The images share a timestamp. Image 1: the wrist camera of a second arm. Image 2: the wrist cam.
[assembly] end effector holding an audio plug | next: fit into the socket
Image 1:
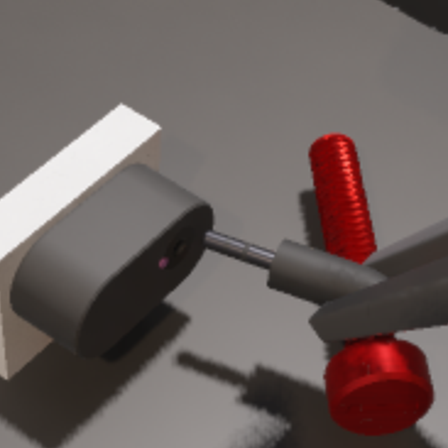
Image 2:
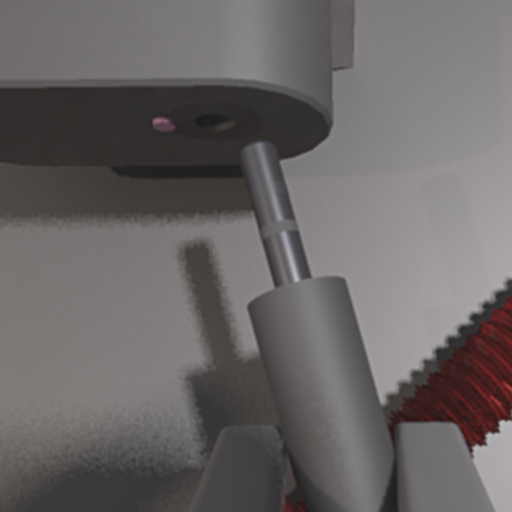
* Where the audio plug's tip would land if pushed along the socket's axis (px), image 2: (254, 114)
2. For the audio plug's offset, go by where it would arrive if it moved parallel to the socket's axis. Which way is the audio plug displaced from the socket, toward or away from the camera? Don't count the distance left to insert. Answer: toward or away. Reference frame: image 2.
toward
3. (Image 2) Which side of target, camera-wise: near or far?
Near.
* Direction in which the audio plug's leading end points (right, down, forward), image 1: [-0.93, -0.34, 0.17]
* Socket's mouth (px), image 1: (178, 247)
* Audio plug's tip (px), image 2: (255, 145)
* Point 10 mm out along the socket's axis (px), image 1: (222, 275)
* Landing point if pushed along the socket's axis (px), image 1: (192, 230)
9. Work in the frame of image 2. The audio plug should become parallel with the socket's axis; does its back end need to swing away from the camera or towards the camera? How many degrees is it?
Away, 2°
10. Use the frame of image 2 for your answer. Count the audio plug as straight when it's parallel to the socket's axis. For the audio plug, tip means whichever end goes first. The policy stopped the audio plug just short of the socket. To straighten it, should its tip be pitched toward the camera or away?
Its tip should be pitched toward the camera.
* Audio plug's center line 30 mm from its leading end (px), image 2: (344, 466)
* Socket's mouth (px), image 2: (214, 121)
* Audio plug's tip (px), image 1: (204, 237)
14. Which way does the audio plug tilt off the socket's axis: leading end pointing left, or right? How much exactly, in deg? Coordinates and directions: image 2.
Left, 14°
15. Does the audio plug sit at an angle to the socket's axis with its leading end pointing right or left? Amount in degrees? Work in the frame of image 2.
Left, 14°
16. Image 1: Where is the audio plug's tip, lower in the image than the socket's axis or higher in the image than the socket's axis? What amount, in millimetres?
Higher, 3.9 mm
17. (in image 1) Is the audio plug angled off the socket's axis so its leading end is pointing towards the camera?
Yes
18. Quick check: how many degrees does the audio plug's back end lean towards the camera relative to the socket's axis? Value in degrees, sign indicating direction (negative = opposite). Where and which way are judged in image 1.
-8
